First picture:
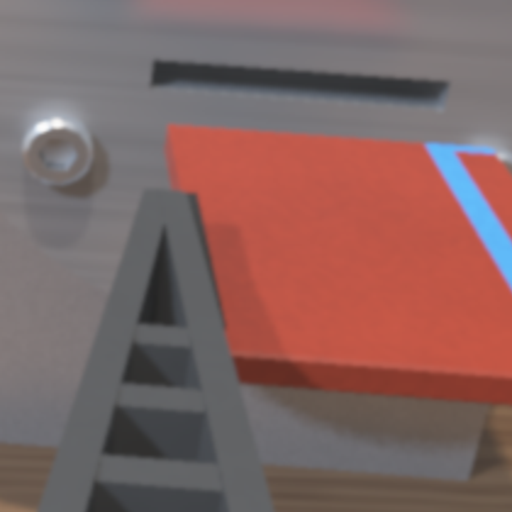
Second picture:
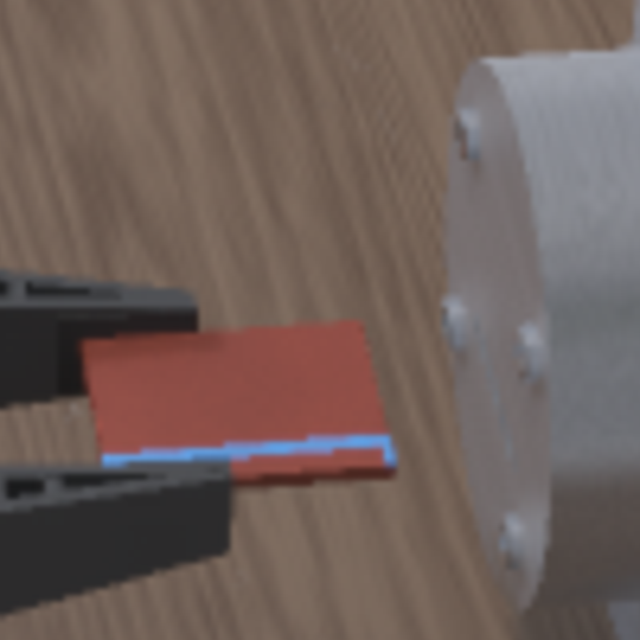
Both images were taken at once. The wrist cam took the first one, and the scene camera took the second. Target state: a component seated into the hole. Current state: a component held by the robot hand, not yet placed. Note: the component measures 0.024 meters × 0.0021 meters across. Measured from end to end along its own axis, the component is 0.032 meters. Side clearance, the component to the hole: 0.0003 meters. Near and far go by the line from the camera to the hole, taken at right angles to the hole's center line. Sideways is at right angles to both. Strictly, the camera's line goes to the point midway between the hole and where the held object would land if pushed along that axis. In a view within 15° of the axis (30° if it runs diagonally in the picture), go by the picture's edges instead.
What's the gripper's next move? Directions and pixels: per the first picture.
It's lined up and straight, so push it straight in.
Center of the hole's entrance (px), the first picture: (298, 85)
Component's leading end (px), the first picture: (326, 148)
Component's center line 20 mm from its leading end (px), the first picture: (384, 277)
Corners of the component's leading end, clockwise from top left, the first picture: (167, 123), (491, 147), (485, 173), (164, 149)
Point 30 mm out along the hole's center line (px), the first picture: (373, 255)
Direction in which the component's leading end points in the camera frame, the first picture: [0.06, -0.45, 0.89]
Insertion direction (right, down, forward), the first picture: [0.06, -0.45, 0.89]
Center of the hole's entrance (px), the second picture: (494, 390)
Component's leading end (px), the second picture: (378, 398)
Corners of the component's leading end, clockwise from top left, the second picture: (361, 319), (397, 464), (396, 478), (360, 333)
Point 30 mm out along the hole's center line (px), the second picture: (229, 410)
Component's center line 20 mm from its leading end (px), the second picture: (201, 411)
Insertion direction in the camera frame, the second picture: [0.98, -0.09, 0.18]
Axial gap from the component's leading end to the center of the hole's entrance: 13.2 mm
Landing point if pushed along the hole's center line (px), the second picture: (494, 389)
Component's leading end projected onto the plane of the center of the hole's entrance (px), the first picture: (298, 84)

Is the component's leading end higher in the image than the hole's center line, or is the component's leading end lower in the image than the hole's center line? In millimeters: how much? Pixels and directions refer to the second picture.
0.1 mm higher
